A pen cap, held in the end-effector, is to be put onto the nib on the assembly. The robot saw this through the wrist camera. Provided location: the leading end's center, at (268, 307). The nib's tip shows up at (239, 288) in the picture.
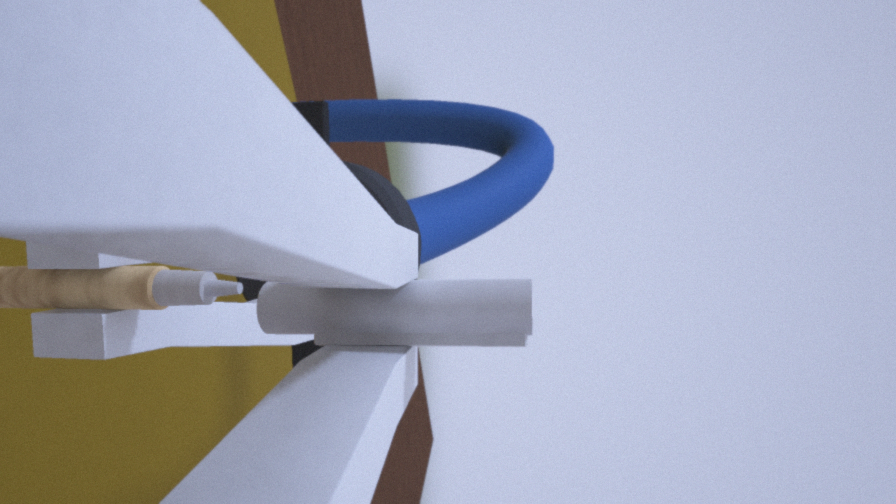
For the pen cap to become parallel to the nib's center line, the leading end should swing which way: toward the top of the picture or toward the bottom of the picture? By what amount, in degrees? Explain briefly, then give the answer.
Leading end at (268, 307)
50 mm back along its center line: (498, 306)
If it were straight, that would be at (497, 310)
The difference has a component of 3.3 px toward the top of the picture
At about 4.93 px/mm, that's 3.3 / 4.93 = 0.7 mm
Its back end leans asin(0.7 / 50) = 1° that way, so its leading end points toward the bottom of the picture
Answer: Up, 1 degree
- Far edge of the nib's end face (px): (242, 288)
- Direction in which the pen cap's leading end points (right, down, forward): [-0.99, 0.02, 0.16]
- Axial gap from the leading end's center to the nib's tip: 6.7 mm
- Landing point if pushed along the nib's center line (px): (240, 307)
